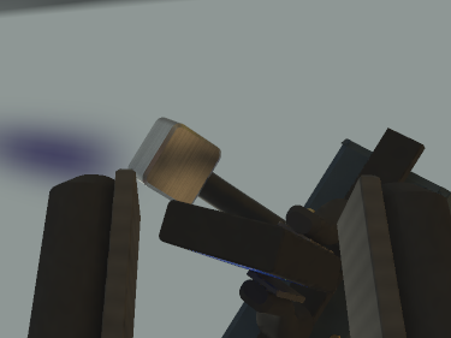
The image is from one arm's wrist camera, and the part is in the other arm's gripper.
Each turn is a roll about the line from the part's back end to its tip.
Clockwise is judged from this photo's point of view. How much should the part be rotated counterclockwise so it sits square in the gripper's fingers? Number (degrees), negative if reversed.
-18.3
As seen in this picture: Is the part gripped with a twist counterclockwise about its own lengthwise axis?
Yes
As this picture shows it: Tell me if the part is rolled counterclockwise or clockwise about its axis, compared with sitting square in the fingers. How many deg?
Counterclockwise, 18.3°
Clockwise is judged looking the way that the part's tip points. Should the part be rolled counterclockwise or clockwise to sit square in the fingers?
Counterclockwise
